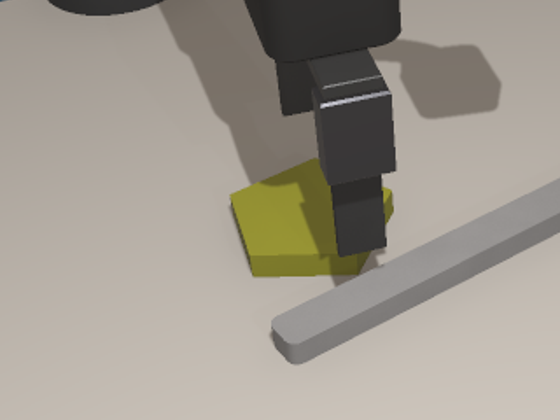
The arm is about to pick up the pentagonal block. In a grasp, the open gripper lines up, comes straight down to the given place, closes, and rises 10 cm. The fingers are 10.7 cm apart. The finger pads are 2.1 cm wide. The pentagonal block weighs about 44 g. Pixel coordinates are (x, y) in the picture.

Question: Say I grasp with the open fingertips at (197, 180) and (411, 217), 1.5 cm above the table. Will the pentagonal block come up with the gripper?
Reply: No
